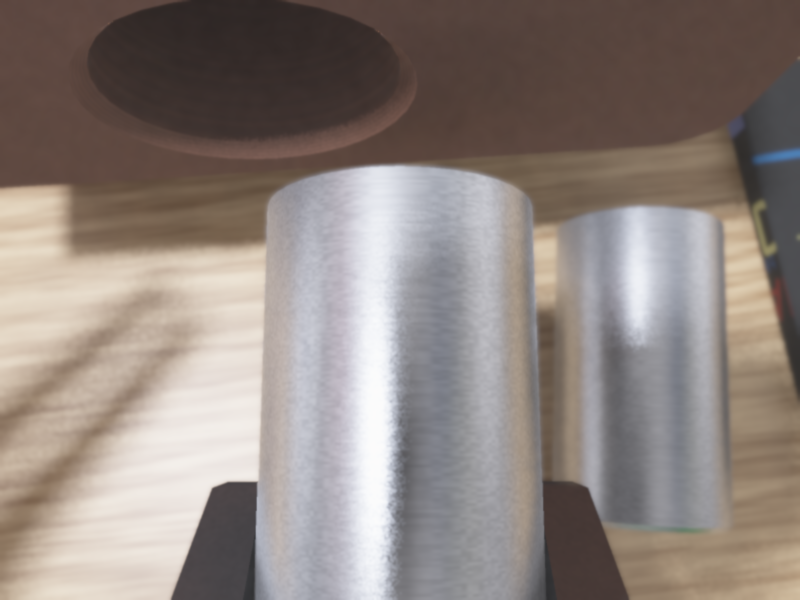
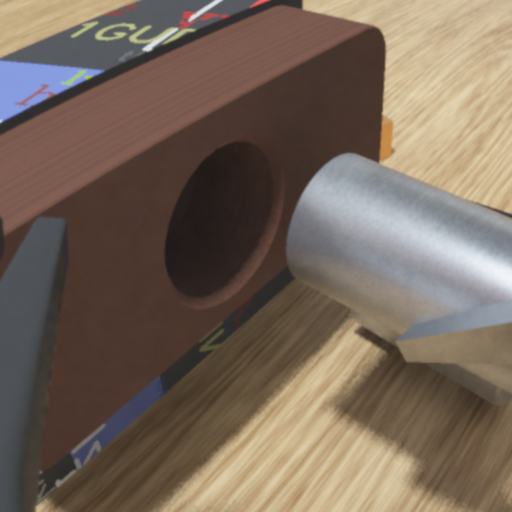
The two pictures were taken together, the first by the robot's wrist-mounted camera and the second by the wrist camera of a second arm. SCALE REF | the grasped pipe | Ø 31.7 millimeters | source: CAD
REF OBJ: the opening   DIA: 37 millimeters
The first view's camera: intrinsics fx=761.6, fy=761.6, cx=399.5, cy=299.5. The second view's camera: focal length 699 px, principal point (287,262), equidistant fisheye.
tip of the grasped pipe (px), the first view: (400,213)
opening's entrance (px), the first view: (250,95)
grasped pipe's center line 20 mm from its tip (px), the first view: (400,379)
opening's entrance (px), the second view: (229,224)
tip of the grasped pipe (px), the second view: (331,219)
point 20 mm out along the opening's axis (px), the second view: (303,256)
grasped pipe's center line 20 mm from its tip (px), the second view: (405,253)
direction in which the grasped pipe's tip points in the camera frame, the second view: [-0.76, -0.40, 0.51]
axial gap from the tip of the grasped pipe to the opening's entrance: 15.6 mm
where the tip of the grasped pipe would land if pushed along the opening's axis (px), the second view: (276,197)
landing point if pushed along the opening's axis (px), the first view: (391,94)

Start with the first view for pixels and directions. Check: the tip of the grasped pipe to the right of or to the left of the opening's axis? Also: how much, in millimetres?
17.3 mm right

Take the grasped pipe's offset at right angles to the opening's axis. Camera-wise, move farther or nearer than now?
Nearer

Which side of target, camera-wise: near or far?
Far.

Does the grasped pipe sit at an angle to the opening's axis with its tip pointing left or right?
right

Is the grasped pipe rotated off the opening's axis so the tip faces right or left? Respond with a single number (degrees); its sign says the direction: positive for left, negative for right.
-3.9

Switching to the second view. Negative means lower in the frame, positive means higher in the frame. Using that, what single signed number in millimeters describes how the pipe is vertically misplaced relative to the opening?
+9.9 mm

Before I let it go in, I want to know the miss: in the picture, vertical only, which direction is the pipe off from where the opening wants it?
Up
